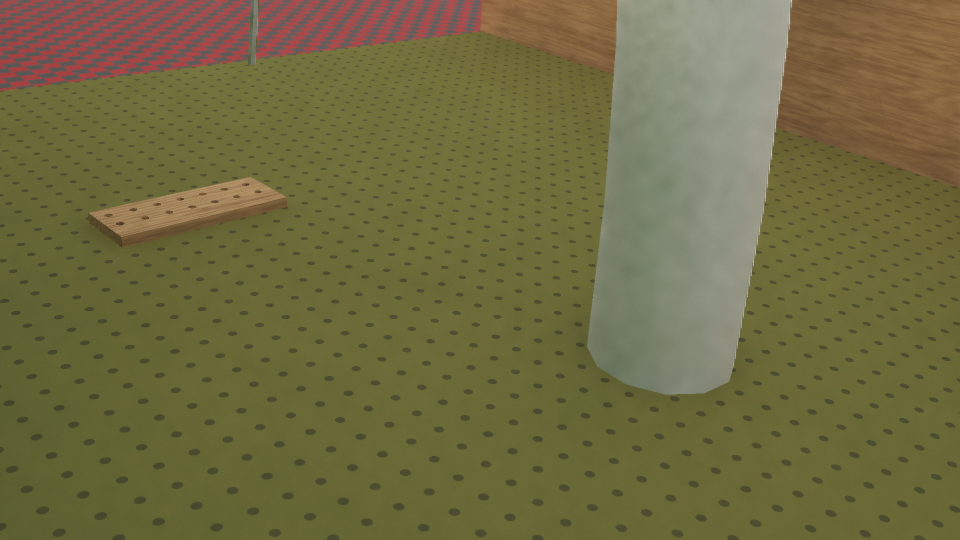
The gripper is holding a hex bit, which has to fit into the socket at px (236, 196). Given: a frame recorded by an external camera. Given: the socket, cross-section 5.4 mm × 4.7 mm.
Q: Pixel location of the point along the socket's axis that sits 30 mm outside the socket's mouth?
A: (235, 153)
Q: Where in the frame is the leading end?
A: (251, 64)
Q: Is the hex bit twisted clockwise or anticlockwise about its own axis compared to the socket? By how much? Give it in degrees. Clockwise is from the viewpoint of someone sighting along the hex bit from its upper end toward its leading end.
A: Hard to tell from this view: somewhere between 36 degrees clockwise and 21 degrees anticlockwise. A closer look or another angle would help.
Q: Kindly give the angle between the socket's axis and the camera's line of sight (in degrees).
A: 68
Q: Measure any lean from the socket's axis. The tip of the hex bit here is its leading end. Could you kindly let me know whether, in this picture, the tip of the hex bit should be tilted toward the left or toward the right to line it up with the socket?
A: The tip should be tilted toward the right.
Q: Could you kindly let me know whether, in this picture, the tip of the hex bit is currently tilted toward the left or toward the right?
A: The tip is tilted toward the left.
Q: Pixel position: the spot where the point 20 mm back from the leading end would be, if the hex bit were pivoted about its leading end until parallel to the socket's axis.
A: (251, 32)
